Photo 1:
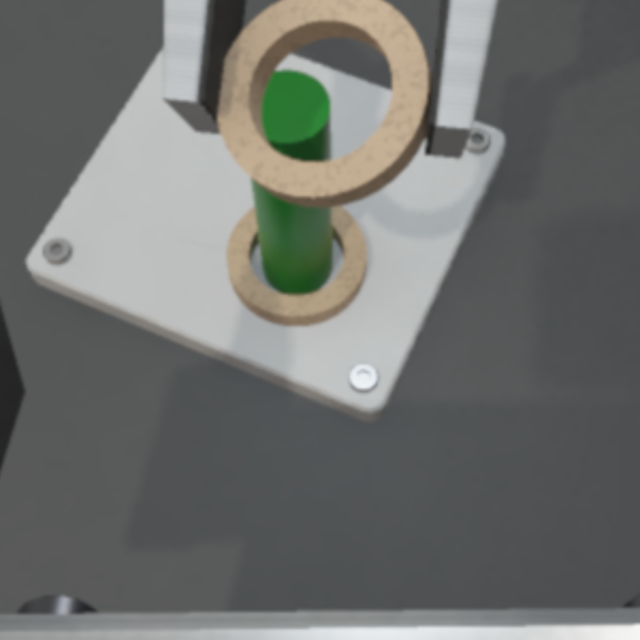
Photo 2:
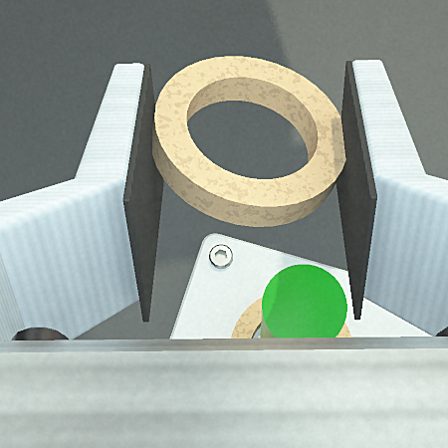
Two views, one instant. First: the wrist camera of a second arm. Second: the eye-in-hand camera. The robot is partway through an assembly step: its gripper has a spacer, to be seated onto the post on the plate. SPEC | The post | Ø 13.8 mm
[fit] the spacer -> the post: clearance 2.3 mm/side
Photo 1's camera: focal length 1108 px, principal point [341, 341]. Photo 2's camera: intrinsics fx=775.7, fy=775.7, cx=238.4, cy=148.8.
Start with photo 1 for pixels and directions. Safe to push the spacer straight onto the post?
No. Swing the spacer's top 15° right and 14° to the far side, pivoting on its leading end. Move the spacer 6 mm left and 18 mm to the far side. Then guide it straight on.
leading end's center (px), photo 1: [329, 105]
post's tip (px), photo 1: [286, 105]
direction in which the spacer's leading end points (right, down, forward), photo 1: [0.25, 0.17, 0.95]
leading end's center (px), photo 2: [245, 148]
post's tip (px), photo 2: [304, 305]
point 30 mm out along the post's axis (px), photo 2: [318, 254]
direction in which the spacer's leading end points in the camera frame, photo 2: [-0.20, 0.63, 0.75]
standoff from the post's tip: 24 mm
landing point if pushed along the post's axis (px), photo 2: [246, 205]
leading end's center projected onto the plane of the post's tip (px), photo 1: [331, 207]
